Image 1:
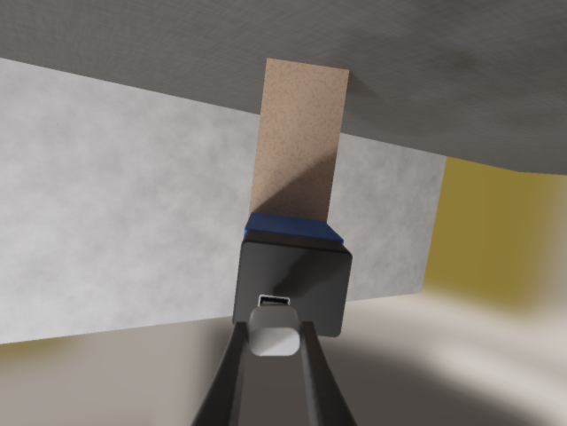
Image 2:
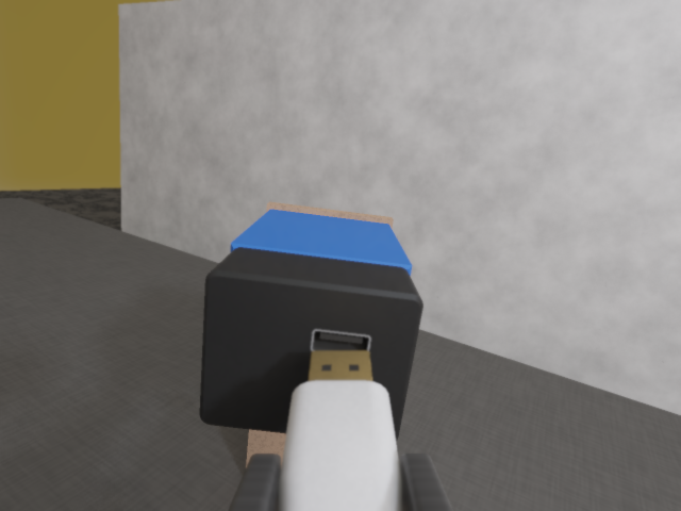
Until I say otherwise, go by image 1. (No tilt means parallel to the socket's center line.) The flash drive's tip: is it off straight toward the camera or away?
Away, by 8°.

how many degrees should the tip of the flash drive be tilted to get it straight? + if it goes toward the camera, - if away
+8°

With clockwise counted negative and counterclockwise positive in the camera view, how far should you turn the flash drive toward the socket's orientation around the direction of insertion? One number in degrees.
-7°

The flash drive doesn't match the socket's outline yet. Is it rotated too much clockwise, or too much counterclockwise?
It's rotated too much counterclockwise.

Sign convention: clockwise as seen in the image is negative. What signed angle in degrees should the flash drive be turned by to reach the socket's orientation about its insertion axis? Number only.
-7
